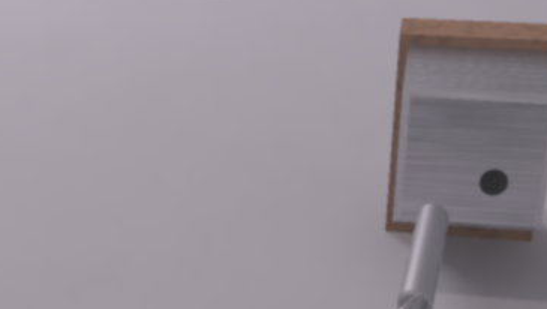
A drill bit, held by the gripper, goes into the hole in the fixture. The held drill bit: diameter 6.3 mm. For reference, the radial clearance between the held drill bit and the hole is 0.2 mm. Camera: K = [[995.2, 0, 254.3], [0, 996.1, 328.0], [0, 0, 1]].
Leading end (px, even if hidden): (433, 216)
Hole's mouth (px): (493, 182)
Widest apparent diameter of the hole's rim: 30 px
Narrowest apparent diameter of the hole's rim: 26 px
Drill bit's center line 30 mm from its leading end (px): (418, 286)
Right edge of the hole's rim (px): (508, 181)
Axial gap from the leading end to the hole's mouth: 30.6 mm
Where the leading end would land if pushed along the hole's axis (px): (436, 157)
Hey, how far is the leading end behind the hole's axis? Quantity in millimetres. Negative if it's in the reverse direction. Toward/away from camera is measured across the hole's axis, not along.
-6.8
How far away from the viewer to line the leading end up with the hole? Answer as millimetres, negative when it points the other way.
6.8
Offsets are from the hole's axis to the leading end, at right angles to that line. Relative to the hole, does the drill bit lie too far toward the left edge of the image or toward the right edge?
It lies too far toward the left edge.
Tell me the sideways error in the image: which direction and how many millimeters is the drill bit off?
Left, 12.9 mm
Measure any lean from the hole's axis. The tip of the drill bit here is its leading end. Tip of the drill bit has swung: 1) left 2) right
2
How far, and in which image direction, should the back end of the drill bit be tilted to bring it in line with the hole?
4° to the right
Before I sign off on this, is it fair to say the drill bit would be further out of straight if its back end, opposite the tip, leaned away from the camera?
No
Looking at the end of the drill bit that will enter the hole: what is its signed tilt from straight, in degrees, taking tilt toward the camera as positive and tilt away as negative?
-2°
